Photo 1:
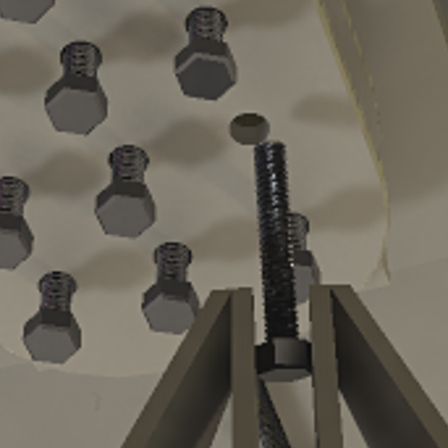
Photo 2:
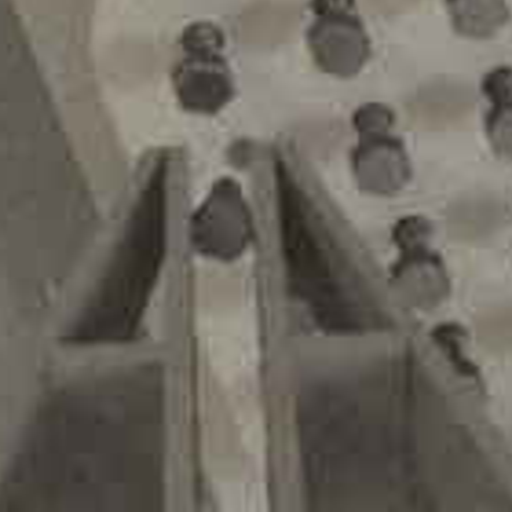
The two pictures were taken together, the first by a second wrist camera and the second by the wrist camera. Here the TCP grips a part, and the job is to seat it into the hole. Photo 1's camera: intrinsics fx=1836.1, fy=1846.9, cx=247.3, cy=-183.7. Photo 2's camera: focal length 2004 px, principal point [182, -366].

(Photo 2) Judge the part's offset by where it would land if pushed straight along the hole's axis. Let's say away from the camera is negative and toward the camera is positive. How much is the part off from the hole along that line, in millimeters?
-1.0 mm
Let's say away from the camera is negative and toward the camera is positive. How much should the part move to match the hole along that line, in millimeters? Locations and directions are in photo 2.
+1.0 mm
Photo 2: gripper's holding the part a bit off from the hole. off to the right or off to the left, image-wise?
to the left
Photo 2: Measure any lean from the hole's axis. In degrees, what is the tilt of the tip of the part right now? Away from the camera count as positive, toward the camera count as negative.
+29°
